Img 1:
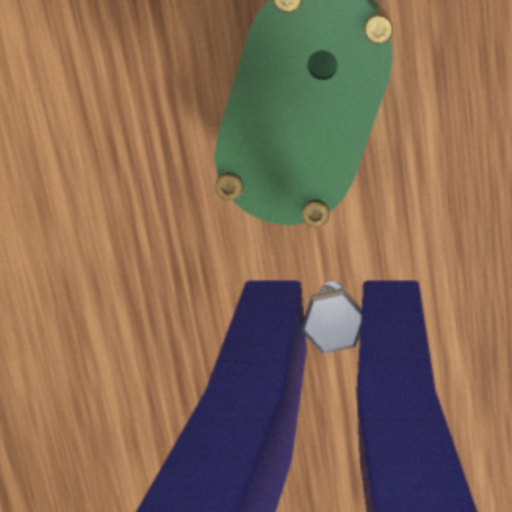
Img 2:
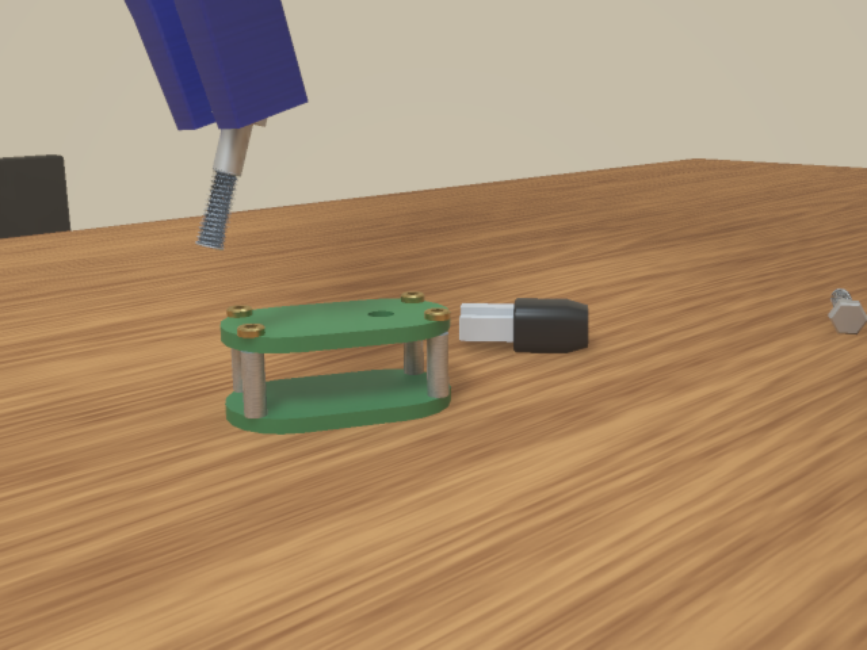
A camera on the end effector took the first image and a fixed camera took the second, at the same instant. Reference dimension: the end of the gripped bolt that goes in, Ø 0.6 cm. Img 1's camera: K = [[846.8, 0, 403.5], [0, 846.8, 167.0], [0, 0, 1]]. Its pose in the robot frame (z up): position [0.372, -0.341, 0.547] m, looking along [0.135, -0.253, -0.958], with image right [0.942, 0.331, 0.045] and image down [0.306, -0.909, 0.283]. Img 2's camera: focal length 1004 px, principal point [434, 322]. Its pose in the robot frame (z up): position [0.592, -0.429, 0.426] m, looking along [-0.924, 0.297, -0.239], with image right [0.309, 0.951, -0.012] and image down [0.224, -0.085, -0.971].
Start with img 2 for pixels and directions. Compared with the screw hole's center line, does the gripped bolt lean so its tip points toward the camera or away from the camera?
Toward

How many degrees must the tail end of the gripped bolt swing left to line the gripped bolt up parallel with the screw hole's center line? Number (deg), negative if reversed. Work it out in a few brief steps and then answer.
Tip at [209, 247]
20 mm back along its center line: [232, 149]
If it were straight, that would be at [202, 146]
The difference has a component of 28.3 px right
At about 5.17 px/mm, that's 28.3 / 5.17 = 5.5 mm
Its tail end leans asin(5.5 / 20) = 16° that way, so its tip points left
Answer: 16

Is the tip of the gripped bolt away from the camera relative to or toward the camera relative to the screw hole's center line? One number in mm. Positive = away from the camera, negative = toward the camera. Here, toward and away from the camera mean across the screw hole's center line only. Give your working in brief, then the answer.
Tip at [209, 247], screw hole at [380, 314]
Gap along the axis ≈ 20.6 mm
Pushed straight in, it lands at [215, 346]
Its miss has a component of 24.8 px toward the camera
Scale that way ≈ 1.11 px/mm
Offset = 24.8 / 1.11 = 22.3 mm
Answer: -22.3
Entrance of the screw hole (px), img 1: [322, 65]
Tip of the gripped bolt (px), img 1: [332, 295]
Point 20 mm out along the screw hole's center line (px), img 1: [317, 83]
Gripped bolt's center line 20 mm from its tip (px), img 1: [333, 312]
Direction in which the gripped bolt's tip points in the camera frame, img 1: [-0.09, 0.01, 1.00]
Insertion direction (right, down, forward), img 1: [-0.05, -0.28, 0.96]
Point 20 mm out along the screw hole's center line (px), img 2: [378, 228]
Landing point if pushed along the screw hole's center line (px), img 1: [336, 255]

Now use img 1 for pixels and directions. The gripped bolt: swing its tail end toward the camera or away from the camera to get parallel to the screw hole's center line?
Away

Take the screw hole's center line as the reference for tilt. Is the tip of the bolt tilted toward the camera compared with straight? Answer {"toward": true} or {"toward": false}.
{"toward": false}
